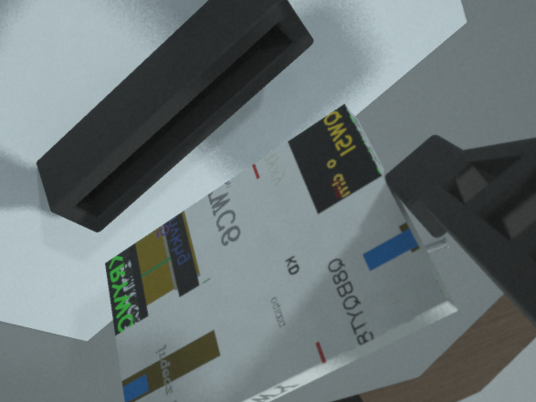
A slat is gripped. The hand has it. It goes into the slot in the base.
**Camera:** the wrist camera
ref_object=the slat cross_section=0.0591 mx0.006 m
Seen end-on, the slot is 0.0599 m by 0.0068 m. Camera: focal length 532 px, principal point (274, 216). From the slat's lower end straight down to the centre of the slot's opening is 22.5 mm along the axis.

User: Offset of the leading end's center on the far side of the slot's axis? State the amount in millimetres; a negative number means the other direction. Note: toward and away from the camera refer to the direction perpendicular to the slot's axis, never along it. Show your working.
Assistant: Leading end at (222, 195), slot at (182, 127)
Gap along the axis ≈ 22.5 mm
Pushed straight in, it lands at (183, 128)
Its miss has a component of 1.1 px away from the camera
Scale that way ≈ 3.47 px/mm
Offset = 1.1 / 3.47 = 0.3 mm
Answer: 0.3

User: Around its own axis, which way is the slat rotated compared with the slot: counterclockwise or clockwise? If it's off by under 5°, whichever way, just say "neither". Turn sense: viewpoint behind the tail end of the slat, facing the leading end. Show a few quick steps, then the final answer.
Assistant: Across its leading end, its midline runs from (115, 266) to (351, 111)
Matched to the slot, that would run from (110, 264) to (354, 115)
So it's rolled about 3° counterclockwise
Answer: neither

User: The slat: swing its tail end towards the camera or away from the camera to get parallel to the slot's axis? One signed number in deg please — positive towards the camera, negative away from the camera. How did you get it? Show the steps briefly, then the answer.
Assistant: If it were straight, the slat would be seen about 50° from end-on
It's seen about 54° from end-on
Its tail end leans 54 - 50 = 4° away from the camera, so its leading end points towards the camera
Answer: 4

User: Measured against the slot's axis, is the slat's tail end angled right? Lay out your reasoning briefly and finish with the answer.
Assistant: Leading end at (222, 195)
30 mm back along its center line: (265, 335)
If it were straight, that would be at (294, 317)
The difference has a component of 34.4 px left
At about 6.08 px/mm, that's 34.4 / 6.08 = 5.7 mm
Its tail end leans asin(5.7 / 30) = 11° that way, so its leading end points right
Answer: No
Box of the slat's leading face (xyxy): [104, 102, 357, 269]
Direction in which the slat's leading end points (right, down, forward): [-0.29, -0.80, 0.53]
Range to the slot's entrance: 12.0 cm
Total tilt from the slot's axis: 11°
